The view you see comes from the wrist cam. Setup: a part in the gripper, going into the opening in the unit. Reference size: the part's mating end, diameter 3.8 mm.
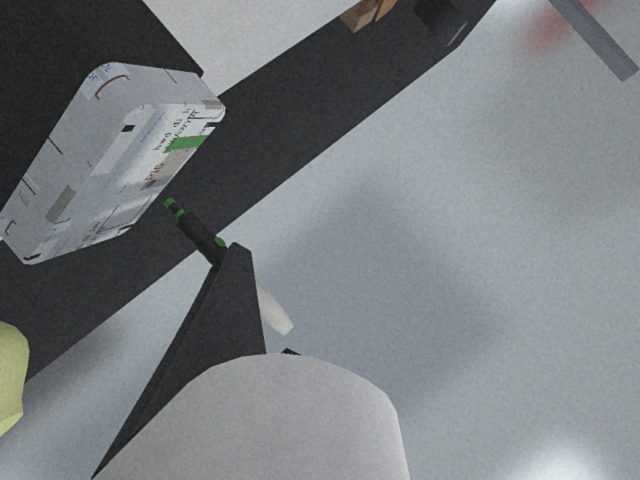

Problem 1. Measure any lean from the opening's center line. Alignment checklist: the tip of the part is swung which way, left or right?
left
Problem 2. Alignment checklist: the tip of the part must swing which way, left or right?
right
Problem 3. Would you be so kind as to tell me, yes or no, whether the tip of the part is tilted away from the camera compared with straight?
Yes
